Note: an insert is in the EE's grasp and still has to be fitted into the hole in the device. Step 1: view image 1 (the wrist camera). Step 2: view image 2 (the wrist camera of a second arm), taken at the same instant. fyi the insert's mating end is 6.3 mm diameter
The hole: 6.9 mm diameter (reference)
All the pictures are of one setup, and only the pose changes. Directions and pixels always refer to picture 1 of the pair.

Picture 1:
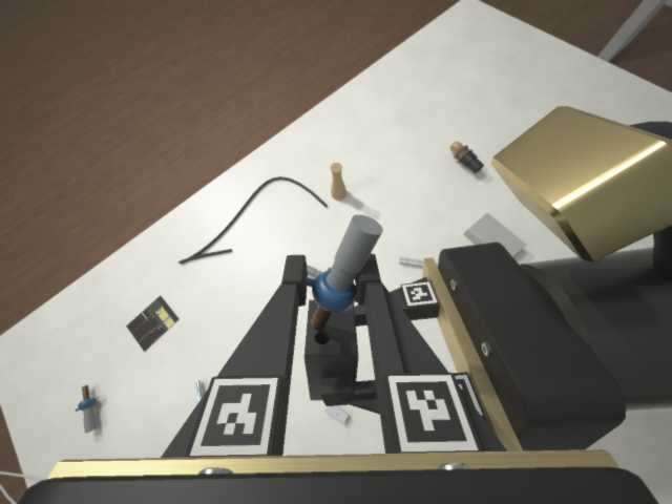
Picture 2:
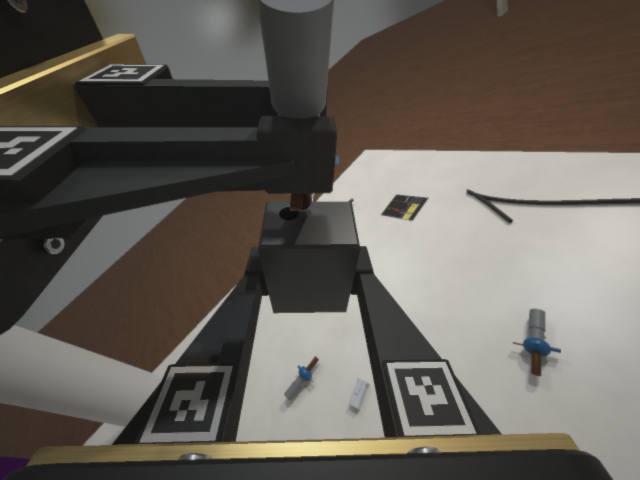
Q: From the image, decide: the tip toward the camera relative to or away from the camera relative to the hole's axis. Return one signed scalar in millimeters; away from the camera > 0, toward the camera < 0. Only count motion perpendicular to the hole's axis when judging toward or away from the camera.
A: 4.5

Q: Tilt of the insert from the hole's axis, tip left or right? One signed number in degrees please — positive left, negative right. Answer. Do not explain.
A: 20

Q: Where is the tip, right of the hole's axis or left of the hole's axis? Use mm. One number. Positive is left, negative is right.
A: 1.7

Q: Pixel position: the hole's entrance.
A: [322, 337]

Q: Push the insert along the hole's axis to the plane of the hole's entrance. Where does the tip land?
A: [317, 328]

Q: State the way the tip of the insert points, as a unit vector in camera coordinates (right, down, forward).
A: [-0.32, 0.74, 0.59]

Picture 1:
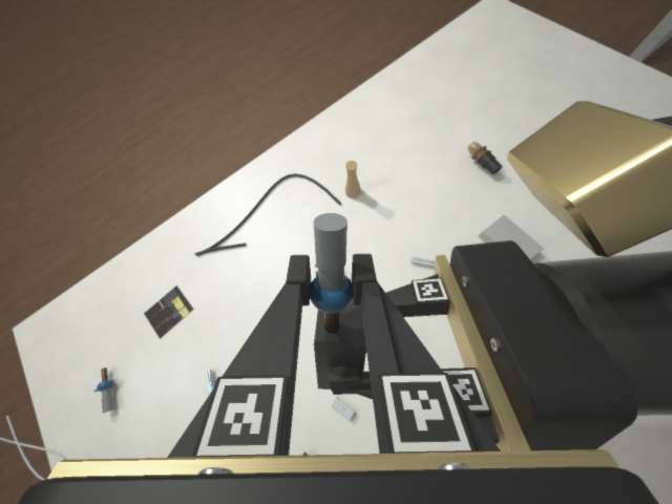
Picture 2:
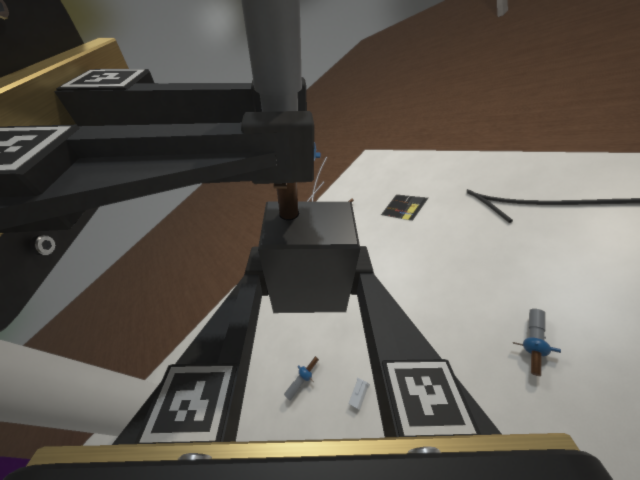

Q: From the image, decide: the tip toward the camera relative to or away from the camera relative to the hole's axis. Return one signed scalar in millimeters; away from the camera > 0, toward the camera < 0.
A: 0.0

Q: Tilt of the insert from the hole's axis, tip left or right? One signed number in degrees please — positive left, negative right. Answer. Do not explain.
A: 0

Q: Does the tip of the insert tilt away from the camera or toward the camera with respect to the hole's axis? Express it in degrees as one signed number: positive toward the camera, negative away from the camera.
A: 0

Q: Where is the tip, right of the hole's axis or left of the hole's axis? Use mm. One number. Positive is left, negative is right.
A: 0.0

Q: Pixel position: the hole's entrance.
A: [332, 326]

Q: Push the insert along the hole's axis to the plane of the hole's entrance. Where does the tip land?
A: [332, 326]

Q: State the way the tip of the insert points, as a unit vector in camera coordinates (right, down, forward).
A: [0.01, 0.77, 0.63]
